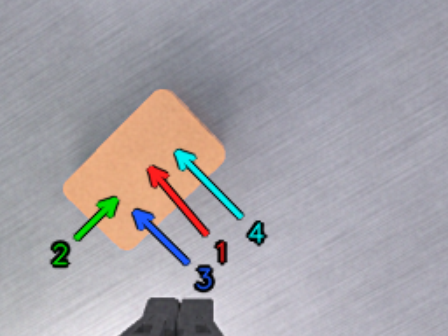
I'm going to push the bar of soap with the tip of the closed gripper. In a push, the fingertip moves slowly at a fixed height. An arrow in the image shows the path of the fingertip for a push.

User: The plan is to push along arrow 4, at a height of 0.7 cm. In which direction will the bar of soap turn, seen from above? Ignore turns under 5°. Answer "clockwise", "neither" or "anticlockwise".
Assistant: anticlockwise
